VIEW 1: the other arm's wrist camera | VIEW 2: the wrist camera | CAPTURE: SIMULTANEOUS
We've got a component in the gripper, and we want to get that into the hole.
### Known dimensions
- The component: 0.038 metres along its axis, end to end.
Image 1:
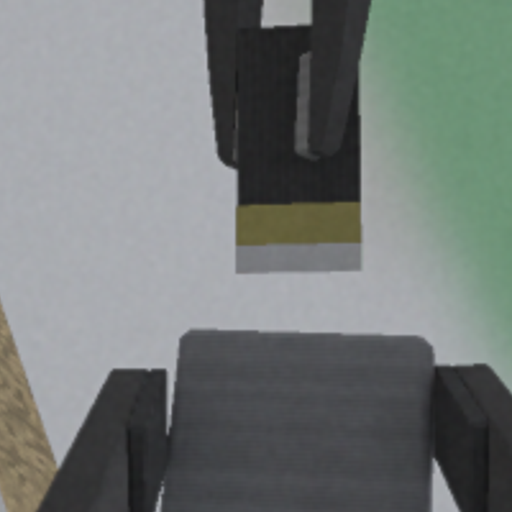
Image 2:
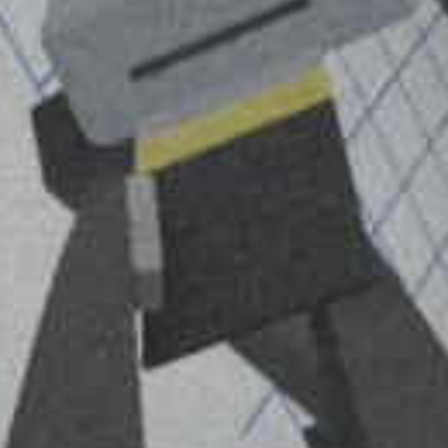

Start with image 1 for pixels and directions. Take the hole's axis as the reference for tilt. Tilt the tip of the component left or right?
Left
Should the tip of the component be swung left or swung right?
It should be swung left.
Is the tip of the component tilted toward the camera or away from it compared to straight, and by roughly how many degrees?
Away from the camera, 9°
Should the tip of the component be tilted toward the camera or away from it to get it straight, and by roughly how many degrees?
Toward the camera, 9°
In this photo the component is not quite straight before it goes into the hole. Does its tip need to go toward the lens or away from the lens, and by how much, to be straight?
Toward the lens, 9°
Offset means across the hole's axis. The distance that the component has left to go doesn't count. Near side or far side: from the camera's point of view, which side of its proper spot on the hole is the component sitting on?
Near side
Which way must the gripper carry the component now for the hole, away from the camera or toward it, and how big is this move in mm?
Away from the camera, 1.9 mm.
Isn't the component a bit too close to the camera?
Yes
